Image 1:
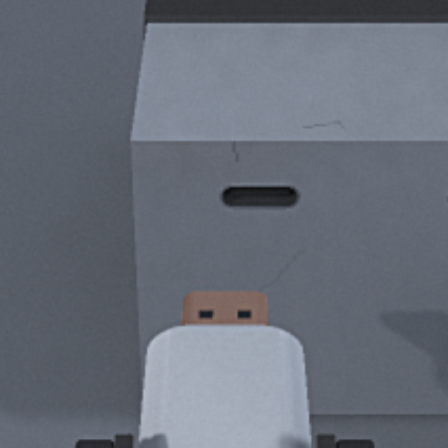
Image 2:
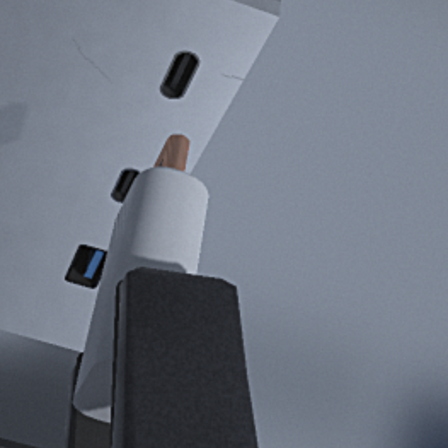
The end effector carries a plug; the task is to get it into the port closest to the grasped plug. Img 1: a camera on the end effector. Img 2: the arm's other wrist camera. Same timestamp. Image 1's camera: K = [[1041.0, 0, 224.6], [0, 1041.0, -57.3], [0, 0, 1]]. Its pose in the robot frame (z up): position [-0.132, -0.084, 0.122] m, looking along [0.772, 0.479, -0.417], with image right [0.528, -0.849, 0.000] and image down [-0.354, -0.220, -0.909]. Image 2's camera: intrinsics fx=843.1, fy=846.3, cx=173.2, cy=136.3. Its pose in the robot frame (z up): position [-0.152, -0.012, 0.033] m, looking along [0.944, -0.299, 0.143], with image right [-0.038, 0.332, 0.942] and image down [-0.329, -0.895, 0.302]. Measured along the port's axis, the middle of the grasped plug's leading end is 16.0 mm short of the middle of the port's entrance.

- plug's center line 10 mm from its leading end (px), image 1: [225, 380]
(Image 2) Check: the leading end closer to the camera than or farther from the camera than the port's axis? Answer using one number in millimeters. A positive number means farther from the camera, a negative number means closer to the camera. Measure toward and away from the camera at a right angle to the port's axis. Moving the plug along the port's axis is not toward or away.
-3.8
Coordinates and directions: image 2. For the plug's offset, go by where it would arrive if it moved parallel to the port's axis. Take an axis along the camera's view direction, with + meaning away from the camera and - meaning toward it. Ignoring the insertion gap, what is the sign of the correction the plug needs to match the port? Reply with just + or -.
+
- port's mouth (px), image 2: [179, 75]
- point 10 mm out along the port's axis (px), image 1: [262, 257]
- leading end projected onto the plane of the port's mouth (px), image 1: [225, 195]
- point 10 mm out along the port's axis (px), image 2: [167, 135]
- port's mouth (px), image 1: [259, 196]
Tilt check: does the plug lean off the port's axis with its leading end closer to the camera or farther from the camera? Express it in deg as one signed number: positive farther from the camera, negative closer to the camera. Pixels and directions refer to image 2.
0
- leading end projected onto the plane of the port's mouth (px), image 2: [189, 55]
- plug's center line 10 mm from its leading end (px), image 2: [156, 229]
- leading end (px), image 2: [170, 155]
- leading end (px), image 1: [225, 299]
